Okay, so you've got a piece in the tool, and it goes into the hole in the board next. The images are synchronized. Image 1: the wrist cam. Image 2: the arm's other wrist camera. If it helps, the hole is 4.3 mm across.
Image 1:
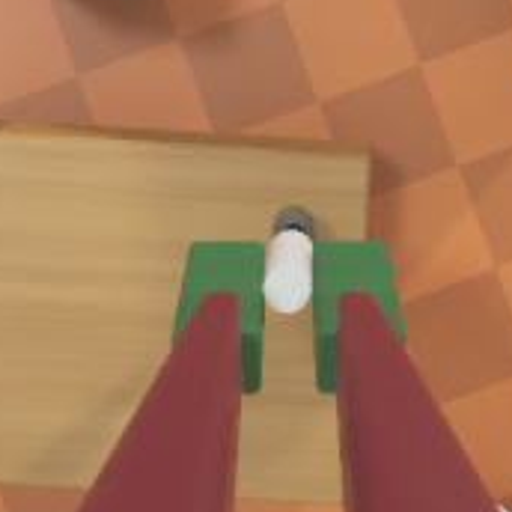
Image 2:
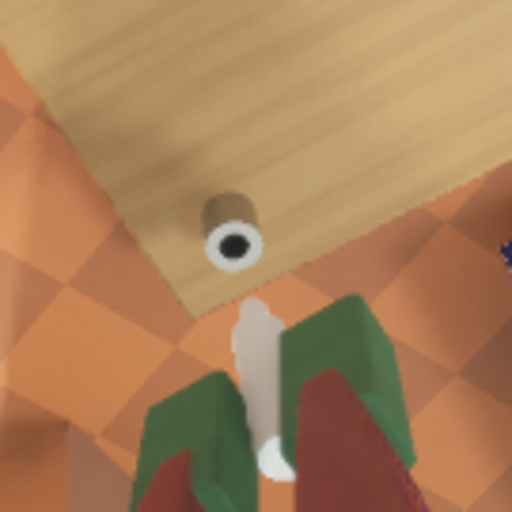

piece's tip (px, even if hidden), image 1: [292, 242]
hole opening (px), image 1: [293, 235]
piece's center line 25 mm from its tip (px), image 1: [287, 282]
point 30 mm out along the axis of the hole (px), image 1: [295, 280]
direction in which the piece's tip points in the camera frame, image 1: [0.03, 0.01, 1.00]
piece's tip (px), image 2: [251, 304]
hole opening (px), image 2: [234, 246]
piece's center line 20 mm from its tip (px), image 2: [275, 405]
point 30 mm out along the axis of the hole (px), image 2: [259, 390]
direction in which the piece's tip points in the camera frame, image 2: [-0.15, -0.40, 0.91]
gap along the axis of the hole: 11.8 mm
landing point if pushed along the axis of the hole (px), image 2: [241, 252]
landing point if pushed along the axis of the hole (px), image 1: [292, 227]
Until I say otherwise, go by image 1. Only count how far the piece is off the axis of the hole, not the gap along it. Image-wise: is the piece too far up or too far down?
Too far up
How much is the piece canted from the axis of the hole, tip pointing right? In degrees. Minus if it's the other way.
+2
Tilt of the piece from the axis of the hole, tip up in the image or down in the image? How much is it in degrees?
0°
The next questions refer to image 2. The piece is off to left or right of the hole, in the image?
Right
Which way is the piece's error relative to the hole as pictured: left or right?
Right
